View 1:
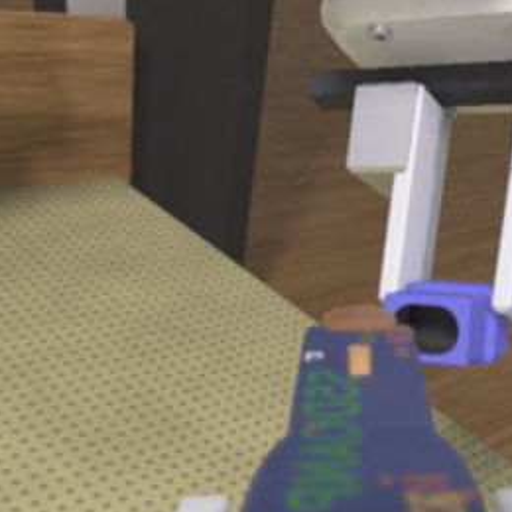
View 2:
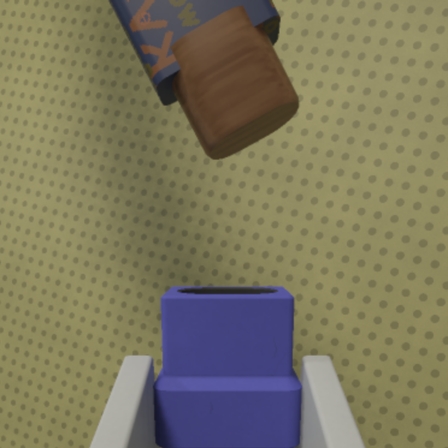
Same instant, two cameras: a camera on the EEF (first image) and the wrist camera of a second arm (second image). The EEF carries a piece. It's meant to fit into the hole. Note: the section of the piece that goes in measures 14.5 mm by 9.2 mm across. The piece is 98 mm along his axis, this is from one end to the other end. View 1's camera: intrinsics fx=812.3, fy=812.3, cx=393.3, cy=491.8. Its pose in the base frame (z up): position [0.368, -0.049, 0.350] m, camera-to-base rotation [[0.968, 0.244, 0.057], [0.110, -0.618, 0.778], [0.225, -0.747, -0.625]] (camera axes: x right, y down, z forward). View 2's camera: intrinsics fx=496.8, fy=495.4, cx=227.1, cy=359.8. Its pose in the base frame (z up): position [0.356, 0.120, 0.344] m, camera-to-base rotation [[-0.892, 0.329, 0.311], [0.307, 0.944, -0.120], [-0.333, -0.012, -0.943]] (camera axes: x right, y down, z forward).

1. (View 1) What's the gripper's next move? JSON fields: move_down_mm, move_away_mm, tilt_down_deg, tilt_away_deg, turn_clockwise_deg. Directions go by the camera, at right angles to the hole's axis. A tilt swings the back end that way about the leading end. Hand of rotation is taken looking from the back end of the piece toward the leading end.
{"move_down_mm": 2.8, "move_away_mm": -3.0, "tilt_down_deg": -17, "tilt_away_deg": 25, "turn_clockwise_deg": 0}

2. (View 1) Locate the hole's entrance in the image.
(424, 329)

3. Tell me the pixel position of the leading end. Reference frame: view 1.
(359, 329)

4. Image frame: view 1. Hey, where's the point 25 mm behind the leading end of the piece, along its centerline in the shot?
(360, 376)

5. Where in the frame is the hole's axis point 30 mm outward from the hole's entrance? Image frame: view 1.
(355, 346)

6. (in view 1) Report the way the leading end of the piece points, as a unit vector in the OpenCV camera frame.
[-0.04, -0.46, 0.88]

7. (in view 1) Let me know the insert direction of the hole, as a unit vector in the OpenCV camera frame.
[0.43, -0.27, 0.86]

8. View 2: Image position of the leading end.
(254, 132)

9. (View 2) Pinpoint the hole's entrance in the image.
(227, 290)

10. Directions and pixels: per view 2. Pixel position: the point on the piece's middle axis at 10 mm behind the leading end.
(220, 65)

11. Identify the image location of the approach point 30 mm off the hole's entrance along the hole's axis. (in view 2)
(227, 70)

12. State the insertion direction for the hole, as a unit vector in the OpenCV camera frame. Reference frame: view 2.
[0.00, 0.97, 0.24]

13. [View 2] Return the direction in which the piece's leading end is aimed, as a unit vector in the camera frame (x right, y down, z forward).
[0.46, 0.88, 0.05]

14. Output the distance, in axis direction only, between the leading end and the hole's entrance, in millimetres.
21.9 mm

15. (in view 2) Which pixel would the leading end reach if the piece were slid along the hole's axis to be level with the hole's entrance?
(252, 291)

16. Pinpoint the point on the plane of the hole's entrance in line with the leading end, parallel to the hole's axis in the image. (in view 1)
(408, 319)
